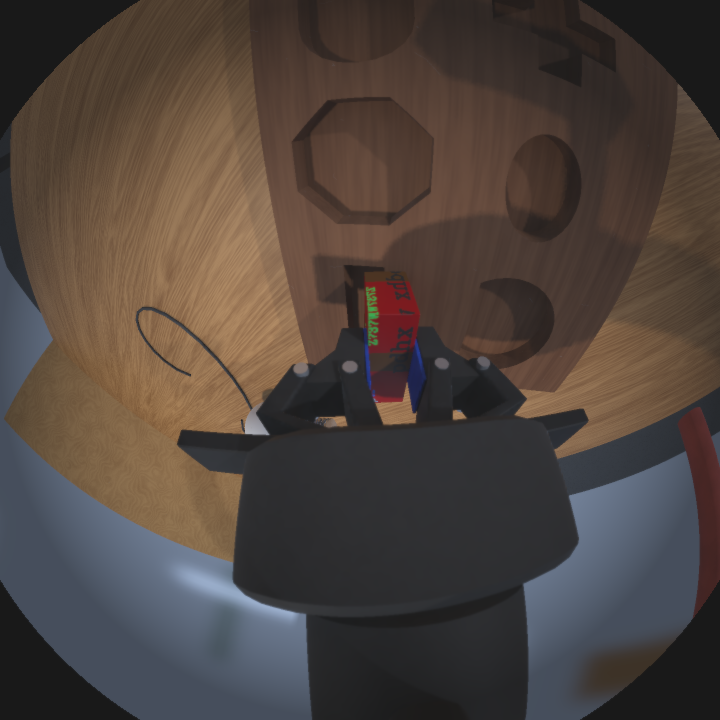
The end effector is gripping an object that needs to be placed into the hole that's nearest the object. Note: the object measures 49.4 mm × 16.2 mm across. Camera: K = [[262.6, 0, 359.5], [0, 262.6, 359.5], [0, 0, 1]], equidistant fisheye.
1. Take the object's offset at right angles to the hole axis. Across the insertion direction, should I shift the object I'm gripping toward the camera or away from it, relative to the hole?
I should shift it away from the camera.
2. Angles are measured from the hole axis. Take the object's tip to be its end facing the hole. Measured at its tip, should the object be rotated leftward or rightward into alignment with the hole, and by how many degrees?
Rightward, 12°
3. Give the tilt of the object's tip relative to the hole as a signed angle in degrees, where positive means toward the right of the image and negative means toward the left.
-12°
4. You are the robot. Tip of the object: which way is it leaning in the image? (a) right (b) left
b
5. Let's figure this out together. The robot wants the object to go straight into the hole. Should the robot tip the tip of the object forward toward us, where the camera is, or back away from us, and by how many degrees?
Forward toward us, 3 degrees.
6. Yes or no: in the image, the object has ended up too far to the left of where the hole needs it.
No
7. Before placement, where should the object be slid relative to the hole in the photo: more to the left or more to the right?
It should be slid more to the left.
